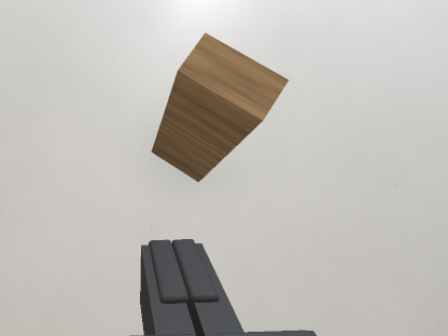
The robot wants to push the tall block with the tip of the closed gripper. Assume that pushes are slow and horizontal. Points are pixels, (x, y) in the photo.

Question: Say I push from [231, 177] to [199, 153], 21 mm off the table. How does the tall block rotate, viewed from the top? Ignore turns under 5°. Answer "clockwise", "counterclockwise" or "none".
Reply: none
